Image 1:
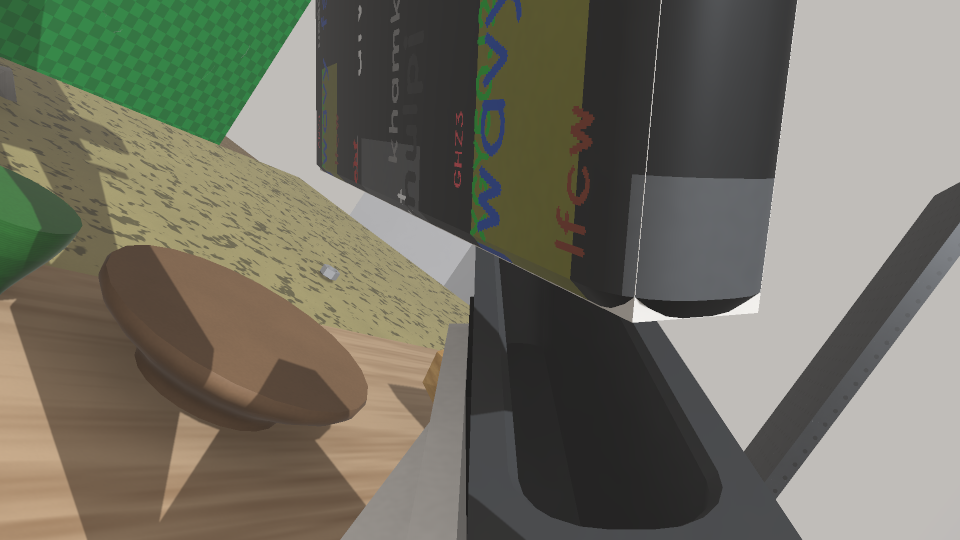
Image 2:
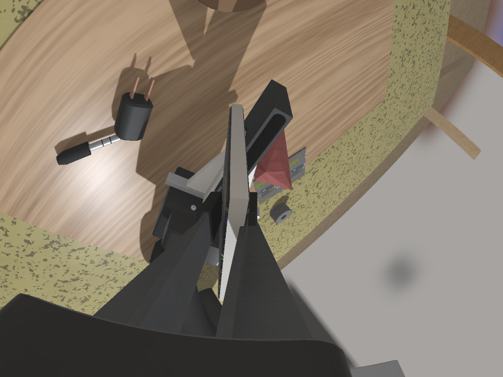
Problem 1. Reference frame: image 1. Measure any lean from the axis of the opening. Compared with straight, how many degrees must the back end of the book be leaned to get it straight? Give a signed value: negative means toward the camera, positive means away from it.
-6°
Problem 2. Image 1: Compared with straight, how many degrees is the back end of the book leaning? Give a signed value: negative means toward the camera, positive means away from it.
+6°
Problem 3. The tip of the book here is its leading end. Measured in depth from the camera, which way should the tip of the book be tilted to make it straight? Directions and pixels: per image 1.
Away from the camera
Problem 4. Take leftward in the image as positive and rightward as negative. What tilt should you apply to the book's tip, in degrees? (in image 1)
-2°
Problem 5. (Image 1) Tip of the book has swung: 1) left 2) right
1
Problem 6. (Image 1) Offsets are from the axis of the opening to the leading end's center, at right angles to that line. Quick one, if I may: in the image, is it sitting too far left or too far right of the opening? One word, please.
left
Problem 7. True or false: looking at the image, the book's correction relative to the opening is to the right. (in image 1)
True
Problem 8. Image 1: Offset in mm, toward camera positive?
2.8 mm
